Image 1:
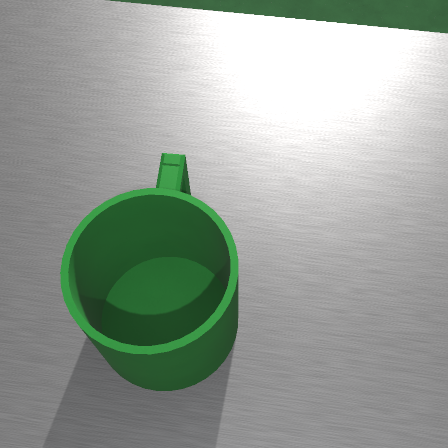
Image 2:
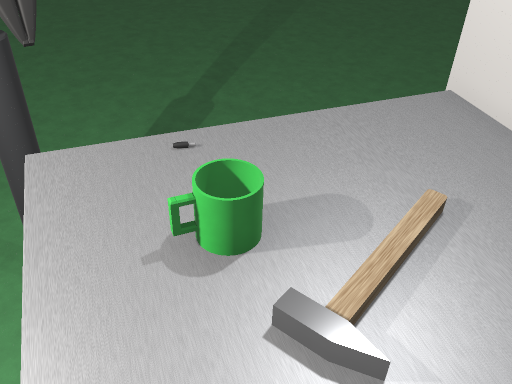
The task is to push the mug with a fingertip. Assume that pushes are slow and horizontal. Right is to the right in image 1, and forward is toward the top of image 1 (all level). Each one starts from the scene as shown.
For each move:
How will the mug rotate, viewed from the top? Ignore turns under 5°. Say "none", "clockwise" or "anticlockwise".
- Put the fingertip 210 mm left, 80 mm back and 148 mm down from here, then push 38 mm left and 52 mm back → none
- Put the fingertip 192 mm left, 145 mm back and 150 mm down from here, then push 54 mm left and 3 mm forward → none
